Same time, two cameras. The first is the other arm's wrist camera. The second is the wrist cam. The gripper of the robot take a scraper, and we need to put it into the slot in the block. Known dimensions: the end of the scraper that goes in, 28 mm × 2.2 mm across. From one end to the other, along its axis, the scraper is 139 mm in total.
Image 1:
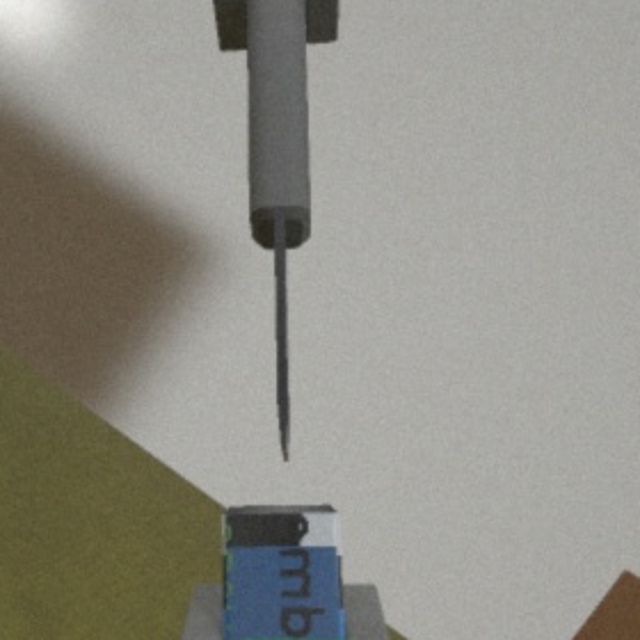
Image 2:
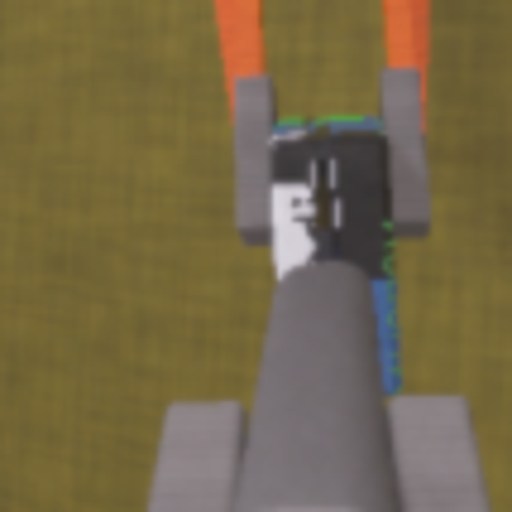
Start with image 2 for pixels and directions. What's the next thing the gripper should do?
It's lined up and straight, so slide it straight in.
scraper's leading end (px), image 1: [285, 454]
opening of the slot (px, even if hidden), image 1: [287, 508]
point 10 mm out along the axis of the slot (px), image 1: [286, 461]
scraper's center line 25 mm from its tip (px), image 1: [282, 341]
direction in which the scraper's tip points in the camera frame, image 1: [0.00, 0.98, -0.19]
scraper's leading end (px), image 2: [329, 253]
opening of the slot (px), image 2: [328, 240]
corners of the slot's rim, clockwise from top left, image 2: [314, 161], [332, 160], [341, 319], [323, 319]
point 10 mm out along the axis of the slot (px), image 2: [327, 252]
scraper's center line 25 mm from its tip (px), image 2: [328, 287]
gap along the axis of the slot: 11.3 mm
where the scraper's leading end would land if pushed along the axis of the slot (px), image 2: [329, 239]
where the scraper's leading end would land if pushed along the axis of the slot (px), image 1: [286, 508]
